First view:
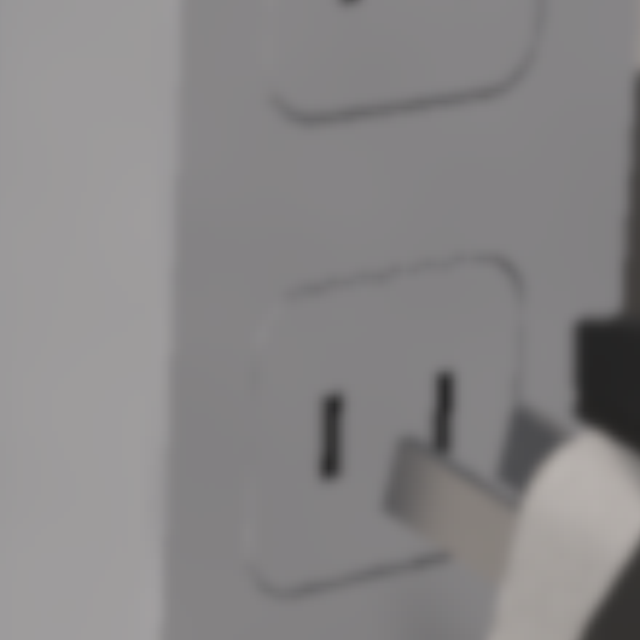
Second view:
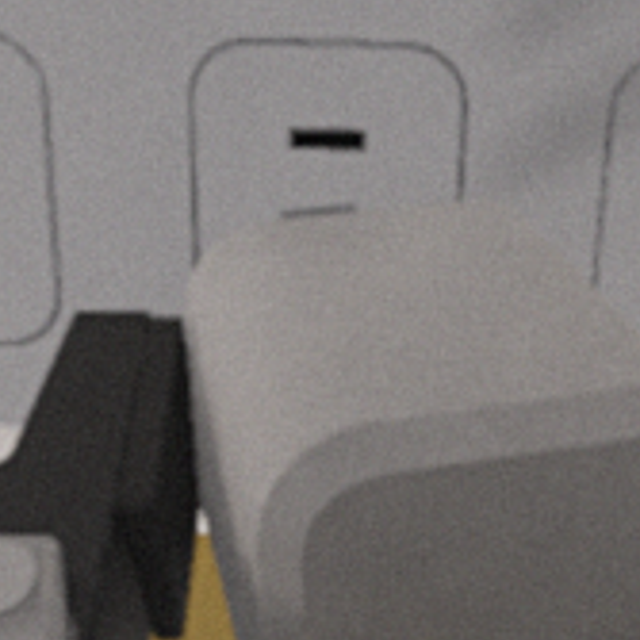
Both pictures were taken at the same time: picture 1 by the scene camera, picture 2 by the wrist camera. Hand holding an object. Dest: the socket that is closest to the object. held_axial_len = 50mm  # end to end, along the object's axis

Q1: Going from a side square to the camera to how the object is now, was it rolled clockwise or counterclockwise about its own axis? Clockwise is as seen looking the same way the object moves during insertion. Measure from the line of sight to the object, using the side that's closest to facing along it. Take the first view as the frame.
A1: Counterclockwise
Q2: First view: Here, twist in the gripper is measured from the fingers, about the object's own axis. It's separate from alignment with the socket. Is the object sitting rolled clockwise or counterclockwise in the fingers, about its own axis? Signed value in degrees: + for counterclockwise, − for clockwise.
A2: 0
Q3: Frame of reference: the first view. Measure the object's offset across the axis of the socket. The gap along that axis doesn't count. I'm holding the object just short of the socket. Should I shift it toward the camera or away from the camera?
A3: I should shift it away from the camera.
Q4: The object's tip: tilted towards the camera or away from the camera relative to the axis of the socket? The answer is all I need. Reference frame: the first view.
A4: Towards
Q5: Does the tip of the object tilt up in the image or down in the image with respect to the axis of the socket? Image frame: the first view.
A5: Up
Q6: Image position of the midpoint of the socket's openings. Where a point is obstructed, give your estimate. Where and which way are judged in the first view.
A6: [388, 425]
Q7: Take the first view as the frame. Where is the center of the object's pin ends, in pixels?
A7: [451, 454]
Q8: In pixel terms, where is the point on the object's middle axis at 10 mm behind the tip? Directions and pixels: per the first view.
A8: [542, 512]
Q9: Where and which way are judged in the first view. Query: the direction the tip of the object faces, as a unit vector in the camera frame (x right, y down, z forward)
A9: [-0.62, -0.51, 0.60]
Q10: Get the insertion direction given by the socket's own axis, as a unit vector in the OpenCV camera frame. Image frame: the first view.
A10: [-0.64, -0.27, 0.72]
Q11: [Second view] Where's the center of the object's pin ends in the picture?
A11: [318, 283]
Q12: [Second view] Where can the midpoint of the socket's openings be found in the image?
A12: [326, 205]
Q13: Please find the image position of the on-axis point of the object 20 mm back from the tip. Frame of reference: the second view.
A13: [376, 388]
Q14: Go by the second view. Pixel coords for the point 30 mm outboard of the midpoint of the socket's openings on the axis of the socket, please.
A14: [306, 350]
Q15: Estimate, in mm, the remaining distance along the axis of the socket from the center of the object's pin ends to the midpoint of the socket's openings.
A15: 10.1 mm
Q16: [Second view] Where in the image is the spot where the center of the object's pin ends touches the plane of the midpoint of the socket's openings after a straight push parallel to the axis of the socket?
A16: [324, 239]
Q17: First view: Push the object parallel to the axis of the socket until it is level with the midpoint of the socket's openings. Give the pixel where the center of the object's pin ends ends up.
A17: [358, 429]
